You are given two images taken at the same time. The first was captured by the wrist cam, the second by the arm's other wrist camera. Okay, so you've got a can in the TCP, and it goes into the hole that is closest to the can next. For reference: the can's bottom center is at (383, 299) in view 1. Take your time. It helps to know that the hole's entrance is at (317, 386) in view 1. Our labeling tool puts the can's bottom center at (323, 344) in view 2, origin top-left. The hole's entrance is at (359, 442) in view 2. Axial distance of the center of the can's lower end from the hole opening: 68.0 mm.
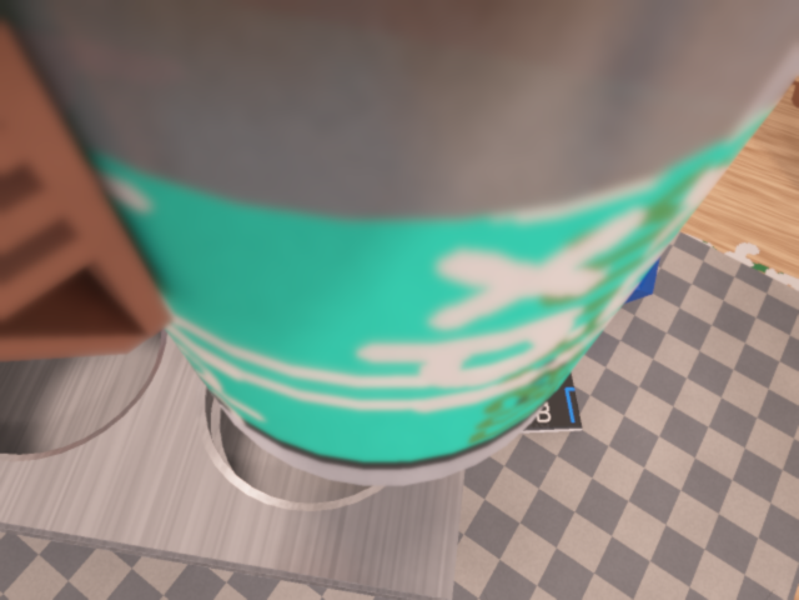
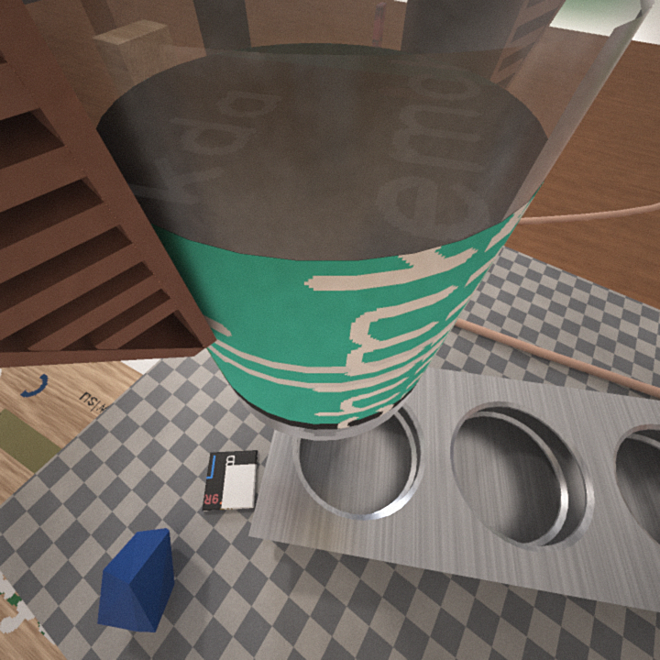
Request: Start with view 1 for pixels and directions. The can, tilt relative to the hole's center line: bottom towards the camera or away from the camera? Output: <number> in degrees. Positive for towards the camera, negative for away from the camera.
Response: -1

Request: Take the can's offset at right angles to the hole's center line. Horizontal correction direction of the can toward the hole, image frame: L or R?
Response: L

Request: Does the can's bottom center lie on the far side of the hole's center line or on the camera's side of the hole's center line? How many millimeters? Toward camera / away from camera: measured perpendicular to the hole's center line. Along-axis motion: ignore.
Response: camera's side, 15.0 mm
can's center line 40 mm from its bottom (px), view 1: (388, 94)
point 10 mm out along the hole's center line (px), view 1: (313, 371)
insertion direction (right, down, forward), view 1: [-0.03, 0.49, 0.87]
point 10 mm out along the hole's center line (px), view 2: (361, 436)
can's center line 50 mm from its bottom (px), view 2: (324, 177)
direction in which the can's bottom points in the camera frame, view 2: [-0.02, 0.55, 0.83]
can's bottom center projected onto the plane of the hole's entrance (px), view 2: (323, 414)
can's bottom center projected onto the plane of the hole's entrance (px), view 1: (381, 435)
